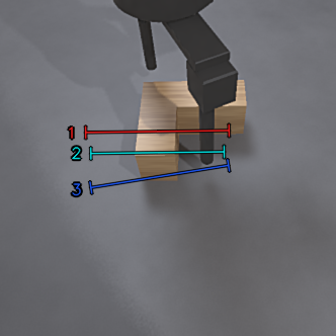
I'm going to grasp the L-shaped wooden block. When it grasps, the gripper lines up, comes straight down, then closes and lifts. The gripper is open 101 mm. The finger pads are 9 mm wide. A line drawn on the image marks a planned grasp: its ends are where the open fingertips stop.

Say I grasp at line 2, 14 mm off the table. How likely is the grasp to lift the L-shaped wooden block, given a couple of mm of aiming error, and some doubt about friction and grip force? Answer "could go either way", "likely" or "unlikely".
likely
